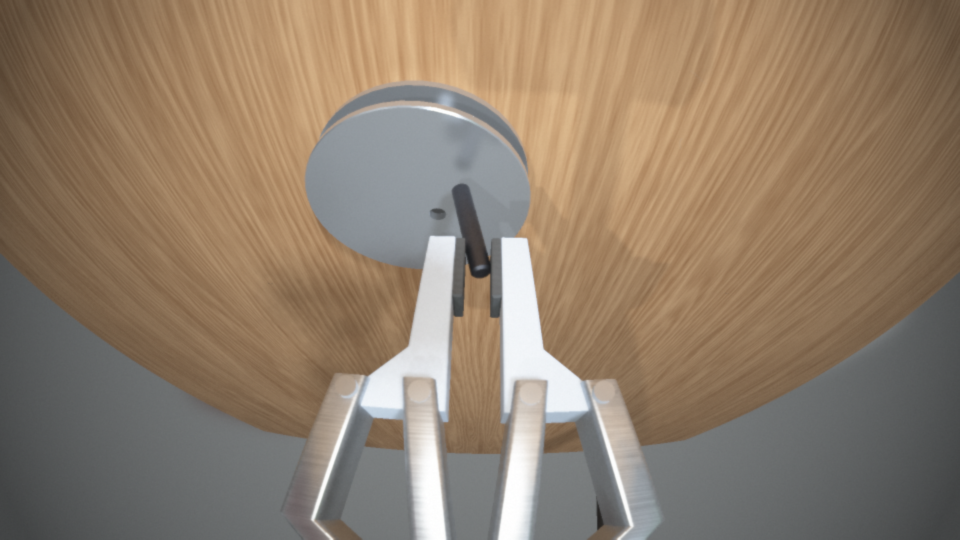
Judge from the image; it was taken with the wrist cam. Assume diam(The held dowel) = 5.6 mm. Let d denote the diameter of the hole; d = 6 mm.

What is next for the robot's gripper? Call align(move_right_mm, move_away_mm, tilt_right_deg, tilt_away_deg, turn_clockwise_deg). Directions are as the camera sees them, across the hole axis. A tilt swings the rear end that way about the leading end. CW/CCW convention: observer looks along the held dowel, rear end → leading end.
align(-6.5, 18.1, -12, 2, 0)
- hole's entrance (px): (437, 214)
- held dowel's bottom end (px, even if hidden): (460, 189)
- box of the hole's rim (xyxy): [429, 208, 446, 219]
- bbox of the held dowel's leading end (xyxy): [453, 183, 467, 194]
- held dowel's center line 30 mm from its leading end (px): (480, 269)
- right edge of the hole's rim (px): (446, 214)
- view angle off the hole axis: 47.9 degrees
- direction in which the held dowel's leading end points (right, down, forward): [-0.20, -0.81, 0.56]
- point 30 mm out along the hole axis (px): (429, 288)
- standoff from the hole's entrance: 5 mm
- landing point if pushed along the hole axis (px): (461, 177)
